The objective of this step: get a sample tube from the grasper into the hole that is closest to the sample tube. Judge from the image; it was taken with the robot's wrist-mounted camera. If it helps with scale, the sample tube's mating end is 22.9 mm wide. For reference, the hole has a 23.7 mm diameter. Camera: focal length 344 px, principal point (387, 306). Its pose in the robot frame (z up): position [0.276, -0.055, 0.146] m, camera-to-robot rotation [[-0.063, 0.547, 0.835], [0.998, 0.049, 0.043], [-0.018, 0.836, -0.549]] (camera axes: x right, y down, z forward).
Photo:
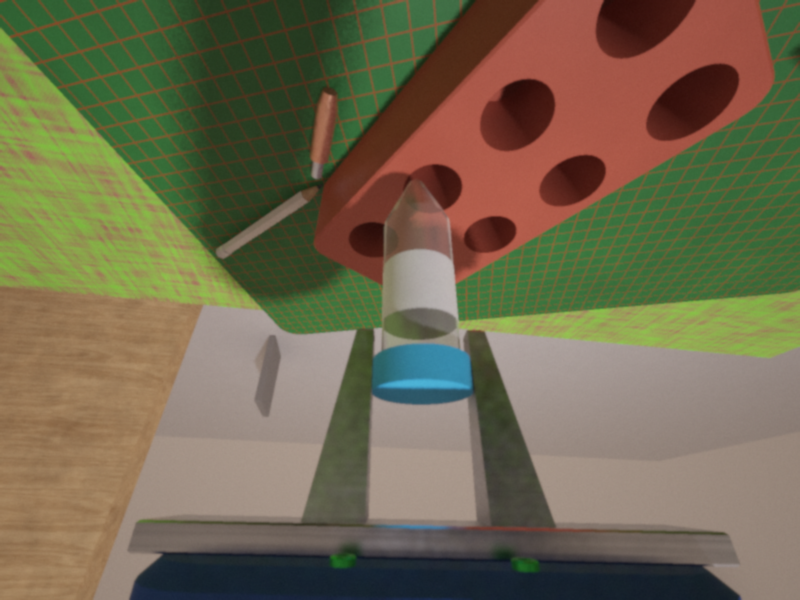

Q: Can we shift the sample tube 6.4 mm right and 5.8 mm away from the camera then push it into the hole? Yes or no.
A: No. Swing the sample tube's rear end 5 deg toward the camera, pivoting on its tip. Then make that move, and push it straight in.

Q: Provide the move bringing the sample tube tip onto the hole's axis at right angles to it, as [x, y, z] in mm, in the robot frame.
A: [4.4, 7.4, 0.0]

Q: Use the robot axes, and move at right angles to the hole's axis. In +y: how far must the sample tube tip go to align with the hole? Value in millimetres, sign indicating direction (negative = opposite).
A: 7.4

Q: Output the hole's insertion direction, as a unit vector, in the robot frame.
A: [0.00, 0.00, -1.00]

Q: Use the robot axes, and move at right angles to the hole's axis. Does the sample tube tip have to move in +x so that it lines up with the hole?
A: Yes
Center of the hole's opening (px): (432, 190)
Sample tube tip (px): (415, 185)
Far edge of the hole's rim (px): (433, 213)
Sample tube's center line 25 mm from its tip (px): (417, 236)
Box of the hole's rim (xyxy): [403, 164, 462, 213]
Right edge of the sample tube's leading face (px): (423, 184)
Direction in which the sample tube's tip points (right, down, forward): [0.02, -0.88, 0.47]
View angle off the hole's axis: 38 deg
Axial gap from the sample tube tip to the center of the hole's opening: 3.4 mm
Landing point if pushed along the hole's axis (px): (415, 179)
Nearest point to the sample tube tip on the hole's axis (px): (432, 196)
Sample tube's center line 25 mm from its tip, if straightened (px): (417, 232)
